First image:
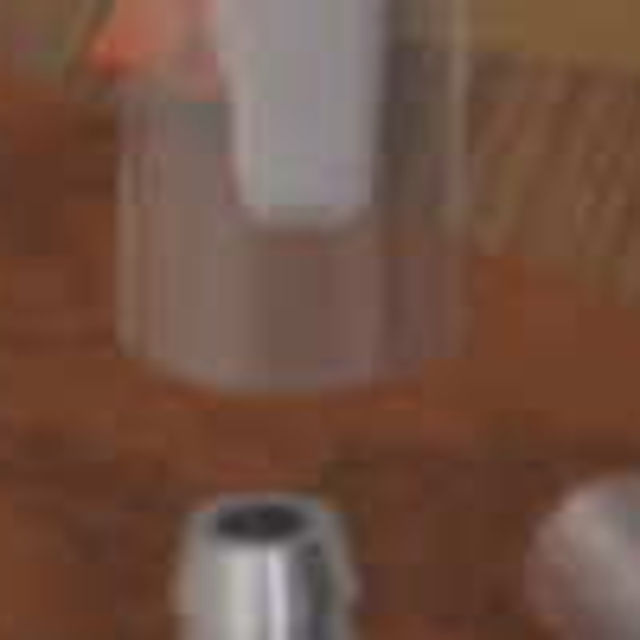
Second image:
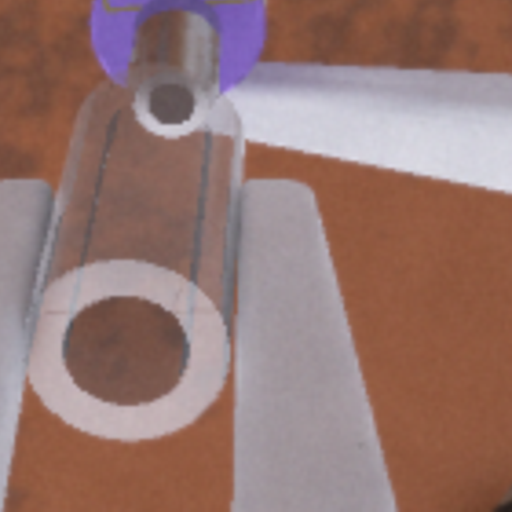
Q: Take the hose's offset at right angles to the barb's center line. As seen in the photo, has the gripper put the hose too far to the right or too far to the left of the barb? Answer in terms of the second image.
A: It has put it too far to the left.
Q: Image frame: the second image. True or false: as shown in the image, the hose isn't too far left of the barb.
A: False
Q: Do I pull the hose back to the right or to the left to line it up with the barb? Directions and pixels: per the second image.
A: right
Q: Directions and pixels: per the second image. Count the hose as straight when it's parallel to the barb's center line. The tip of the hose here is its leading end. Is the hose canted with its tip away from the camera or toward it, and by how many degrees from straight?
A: Tip away from the camera, 2°
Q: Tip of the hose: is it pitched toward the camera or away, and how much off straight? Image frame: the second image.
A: Away, 2°
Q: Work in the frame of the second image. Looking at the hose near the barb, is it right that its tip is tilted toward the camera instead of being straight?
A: No
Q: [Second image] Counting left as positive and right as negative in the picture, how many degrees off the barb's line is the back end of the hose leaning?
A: 2°
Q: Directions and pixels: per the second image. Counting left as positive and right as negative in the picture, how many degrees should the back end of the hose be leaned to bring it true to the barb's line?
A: -2°
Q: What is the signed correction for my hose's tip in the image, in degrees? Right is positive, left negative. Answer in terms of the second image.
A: -2°
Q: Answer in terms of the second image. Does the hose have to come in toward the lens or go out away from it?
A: out
